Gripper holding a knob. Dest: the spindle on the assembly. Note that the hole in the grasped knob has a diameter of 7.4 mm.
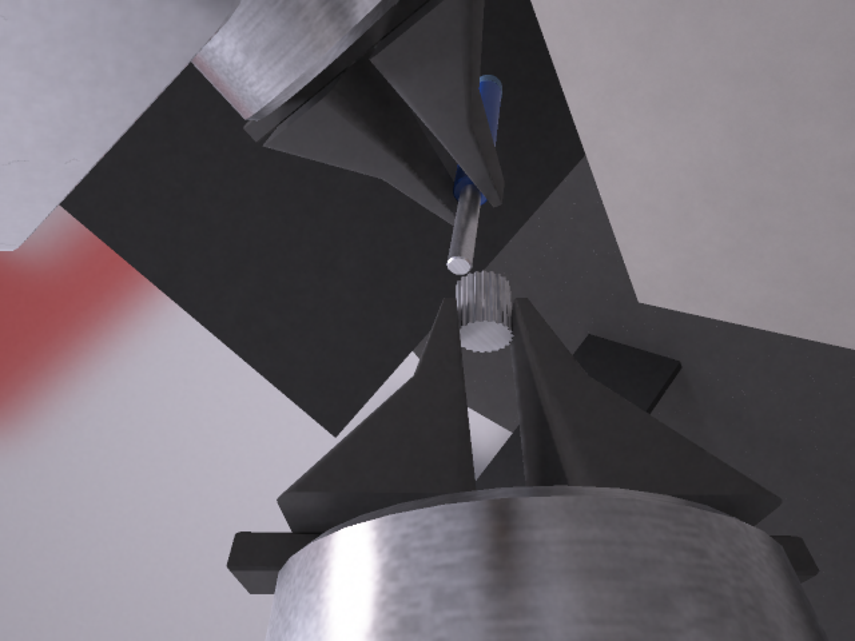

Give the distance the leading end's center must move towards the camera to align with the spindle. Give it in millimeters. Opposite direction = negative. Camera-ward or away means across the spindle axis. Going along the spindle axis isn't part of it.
0
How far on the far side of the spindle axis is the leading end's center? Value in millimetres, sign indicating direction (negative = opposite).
0
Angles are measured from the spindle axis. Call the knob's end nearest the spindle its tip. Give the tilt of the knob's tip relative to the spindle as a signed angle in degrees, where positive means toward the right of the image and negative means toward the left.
-5.9°
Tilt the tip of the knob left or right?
Right
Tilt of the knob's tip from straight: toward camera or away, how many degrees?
Toward, 5.4°
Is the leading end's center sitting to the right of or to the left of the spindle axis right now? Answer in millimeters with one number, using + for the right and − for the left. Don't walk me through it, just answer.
7
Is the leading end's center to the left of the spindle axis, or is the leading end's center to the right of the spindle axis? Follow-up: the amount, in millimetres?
Right, 7 mm
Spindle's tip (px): (459, 266)
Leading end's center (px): (482, 288)
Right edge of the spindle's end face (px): (470, 268)
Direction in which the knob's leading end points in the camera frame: [0.06, -0.83, 0.56]
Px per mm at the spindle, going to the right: 3.5
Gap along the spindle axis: 8 mm
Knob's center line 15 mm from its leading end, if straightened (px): (478, 330)
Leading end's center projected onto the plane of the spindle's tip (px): (484, 269)
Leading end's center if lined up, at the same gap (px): (456, 285)
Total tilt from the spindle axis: 8.0°
